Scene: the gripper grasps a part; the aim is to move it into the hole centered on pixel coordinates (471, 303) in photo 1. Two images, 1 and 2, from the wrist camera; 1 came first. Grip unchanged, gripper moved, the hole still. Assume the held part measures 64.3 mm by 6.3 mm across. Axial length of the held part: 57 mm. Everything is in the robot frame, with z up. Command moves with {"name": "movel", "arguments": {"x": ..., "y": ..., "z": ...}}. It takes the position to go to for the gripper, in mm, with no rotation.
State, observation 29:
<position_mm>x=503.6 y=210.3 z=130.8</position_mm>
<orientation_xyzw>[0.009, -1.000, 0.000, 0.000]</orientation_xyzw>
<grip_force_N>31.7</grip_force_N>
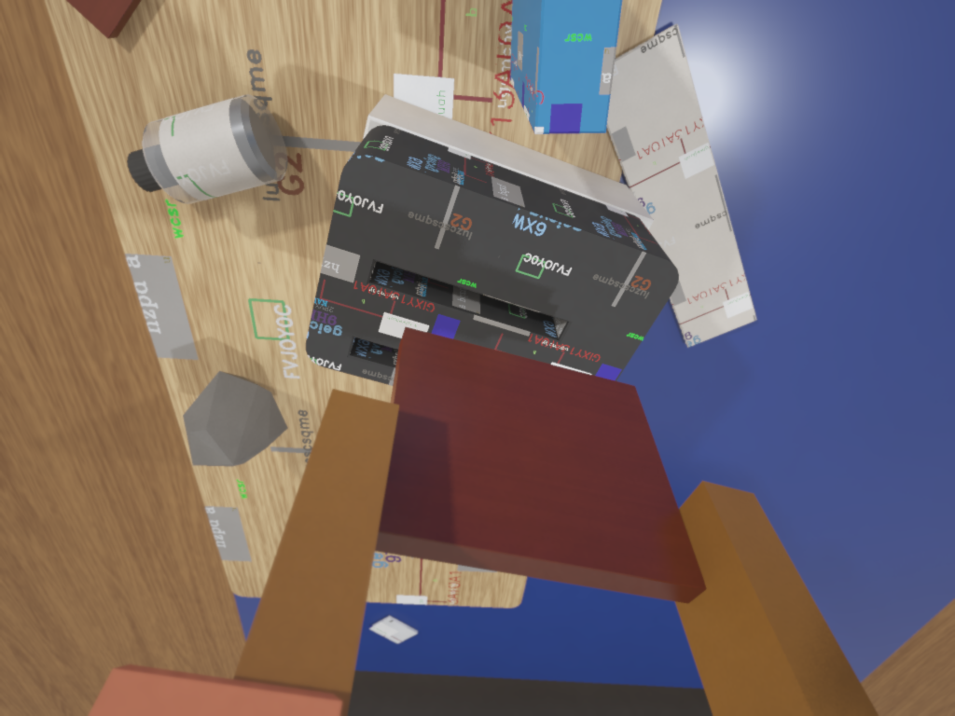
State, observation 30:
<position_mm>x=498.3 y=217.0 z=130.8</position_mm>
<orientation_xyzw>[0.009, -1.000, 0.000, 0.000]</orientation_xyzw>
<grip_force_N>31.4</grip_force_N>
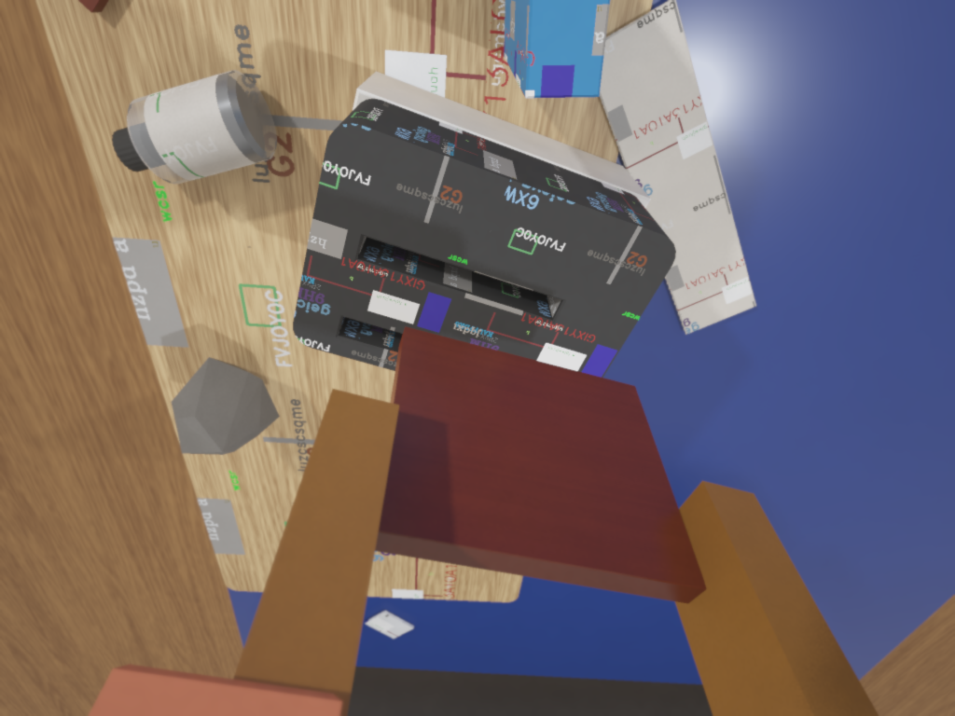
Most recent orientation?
[0.009, -1.000, 0.000, 0.000]
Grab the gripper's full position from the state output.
x=498.3 y=217.0 z=130.8
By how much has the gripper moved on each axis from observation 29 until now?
x=-5.3 y=6.7 z=0.0
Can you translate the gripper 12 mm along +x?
{"name": "movel", "arguments": {"x": 510.3, "y": 217.0, "z": 130.8}}
